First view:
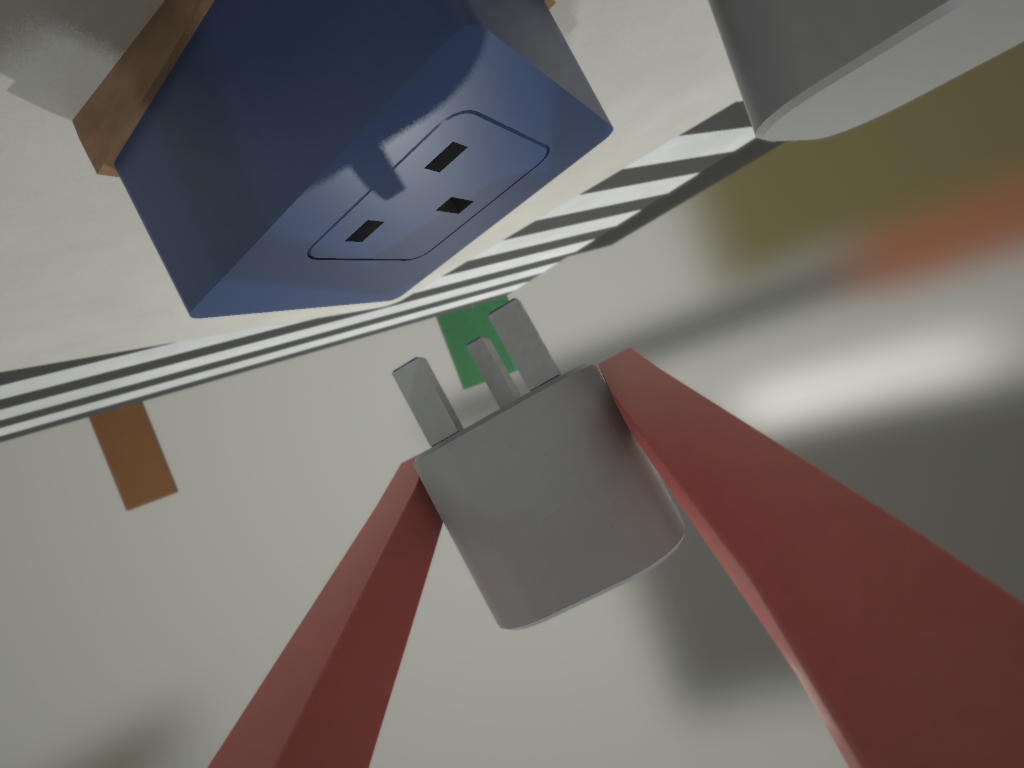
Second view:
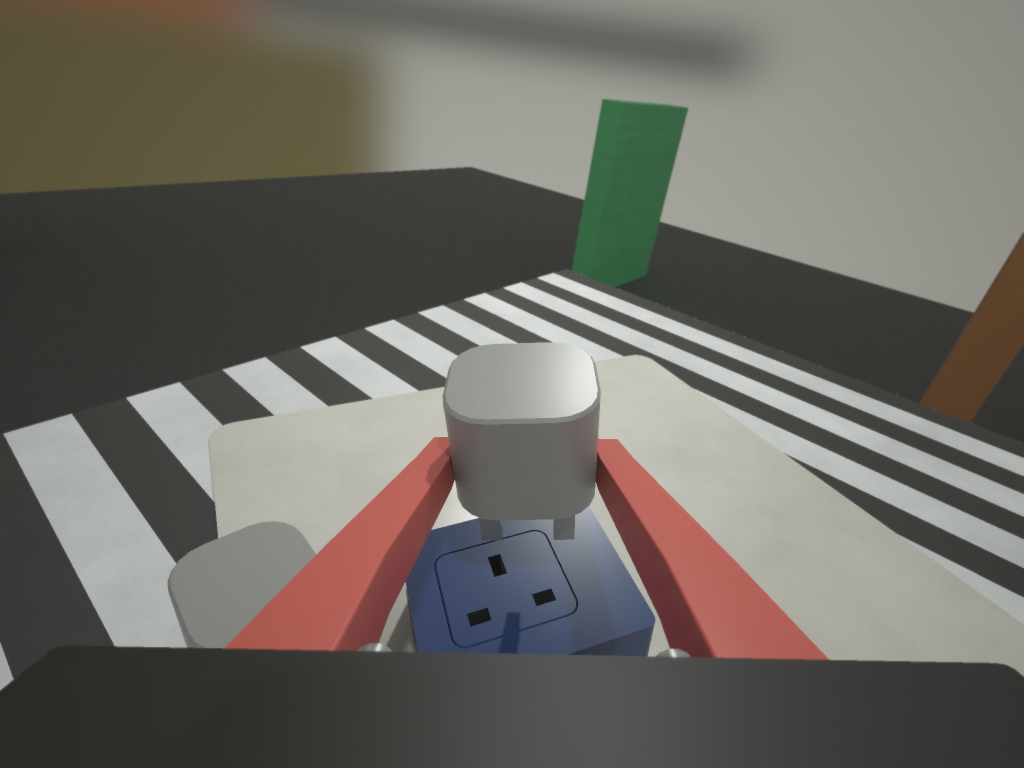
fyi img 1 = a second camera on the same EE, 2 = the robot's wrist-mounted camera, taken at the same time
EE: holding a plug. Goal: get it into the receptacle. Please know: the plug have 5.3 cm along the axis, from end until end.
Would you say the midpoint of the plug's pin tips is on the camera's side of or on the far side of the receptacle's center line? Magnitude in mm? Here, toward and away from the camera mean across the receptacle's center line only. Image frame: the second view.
7.9 mm to the far side
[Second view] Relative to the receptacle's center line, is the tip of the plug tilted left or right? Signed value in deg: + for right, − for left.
2
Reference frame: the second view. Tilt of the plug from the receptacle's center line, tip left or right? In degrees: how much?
2° right
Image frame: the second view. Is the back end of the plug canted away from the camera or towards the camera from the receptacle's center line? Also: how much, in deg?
2° towards
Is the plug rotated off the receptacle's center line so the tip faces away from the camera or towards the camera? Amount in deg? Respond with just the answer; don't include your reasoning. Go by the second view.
2° away
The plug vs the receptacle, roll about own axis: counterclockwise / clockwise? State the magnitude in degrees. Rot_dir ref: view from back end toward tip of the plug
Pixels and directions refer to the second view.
19° clockwise
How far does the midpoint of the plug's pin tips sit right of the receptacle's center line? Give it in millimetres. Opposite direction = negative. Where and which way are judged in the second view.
8.8
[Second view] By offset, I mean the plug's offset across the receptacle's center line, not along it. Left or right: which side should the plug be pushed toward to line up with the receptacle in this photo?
left
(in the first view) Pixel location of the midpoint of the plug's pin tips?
(468, 338)
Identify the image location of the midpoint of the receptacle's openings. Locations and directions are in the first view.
(434, 202)
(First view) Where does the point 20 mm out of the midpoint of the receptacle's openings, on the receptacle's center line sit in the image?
(481, 292)
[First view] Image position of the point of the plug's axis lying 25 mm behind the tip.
(525, 443)
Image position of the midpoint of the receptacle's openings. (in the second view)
(503, 582)
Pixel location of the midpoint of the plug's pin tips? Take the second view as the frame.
(528, 512)
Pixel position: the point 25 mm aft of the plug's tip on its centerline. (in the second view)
(525, 455)
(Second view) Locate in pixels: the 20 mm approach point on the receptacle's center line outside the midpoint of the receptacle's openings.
(501, 543)
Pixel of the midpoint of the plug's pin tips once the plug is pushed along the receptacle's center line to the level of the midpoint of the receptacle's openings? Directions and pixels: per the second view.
(528, 562)
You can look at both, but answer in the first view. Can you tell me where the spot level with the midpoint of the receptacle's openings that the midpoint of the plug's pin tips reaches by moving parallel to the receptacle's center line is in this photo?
(413, 234)
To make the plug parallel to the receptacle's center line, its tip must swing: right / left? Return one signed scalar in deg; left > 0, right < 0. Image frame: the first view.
-1
